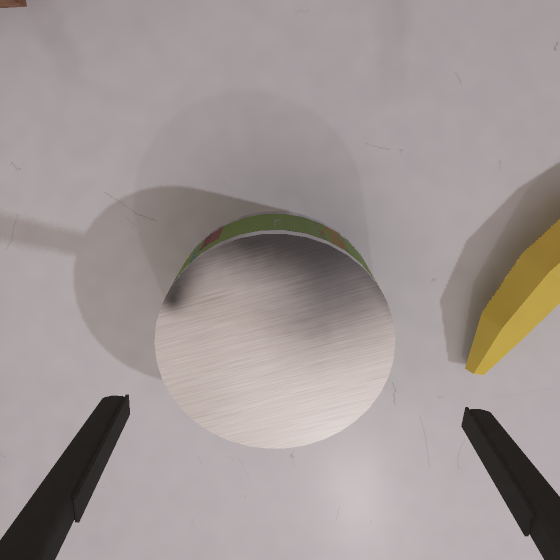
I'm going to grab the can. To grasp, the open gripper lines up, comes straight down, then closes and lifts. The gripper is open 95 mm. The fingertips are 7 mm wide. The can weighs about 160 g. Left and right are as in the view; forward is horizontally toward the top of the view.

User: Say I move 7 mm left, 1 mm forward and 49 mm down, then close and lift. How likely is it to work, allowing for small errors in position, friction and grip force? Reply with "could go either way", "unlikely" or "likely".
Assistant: likely
